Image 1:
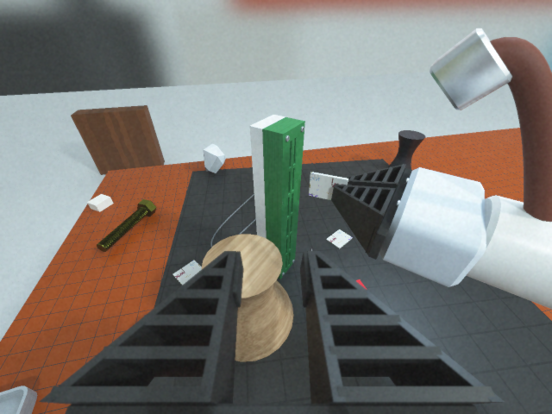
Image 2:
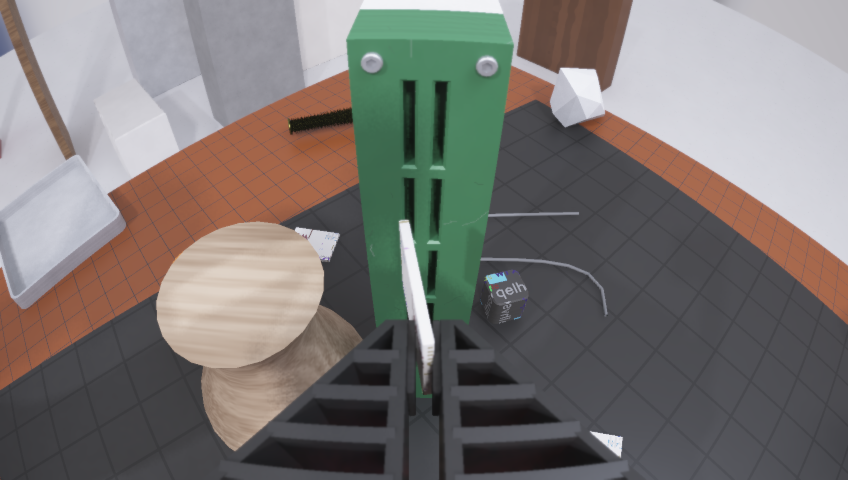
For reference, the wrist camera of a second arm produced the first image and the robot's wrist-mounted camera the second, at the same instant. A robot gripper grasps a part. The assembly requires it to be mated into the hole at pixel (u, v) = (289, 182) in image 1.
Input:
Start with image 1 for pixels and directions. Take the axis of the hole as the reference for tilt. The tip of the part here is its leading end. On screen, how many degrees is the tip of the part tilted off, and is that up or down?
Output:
7°, down
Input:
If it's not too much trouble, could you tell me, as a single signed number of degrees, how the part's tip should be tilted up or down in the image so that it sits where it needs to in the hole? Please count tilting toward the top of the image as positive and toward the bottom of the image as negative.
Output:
+7°
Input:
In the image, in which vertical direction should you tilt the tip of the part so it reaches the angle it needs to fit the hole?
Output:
Up
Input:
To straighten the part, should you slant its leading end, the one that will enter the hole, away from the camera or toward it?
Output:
away
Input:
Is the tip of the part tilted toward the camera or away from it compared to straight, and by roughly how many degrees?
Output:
Toward the camera, 9°
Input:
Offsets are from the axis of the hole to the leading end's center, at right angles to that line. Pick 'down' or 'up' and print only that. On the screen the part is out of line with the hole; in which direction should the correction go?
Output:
down
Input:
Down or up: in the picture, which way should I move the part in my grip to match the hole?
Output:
down
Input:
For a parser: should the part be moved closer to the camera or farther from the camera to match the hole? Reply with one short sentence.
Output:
It should be moved farther from the camera.
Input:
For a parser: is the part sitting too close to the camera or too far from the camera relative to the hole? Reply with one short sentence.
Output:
It is too close to the camera.
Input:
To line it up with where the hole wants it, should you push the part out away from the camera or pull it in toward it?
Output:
Push out
